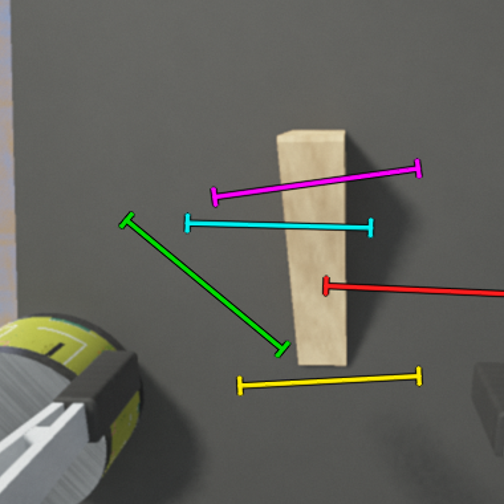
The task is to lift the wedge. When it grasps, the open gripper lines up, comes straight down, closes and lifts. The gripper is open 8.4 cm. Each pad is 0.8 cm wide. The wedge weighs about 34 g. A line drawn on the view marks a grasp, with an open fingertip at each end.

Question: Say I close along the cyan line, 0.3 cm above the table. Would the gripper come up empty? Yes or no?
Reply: No
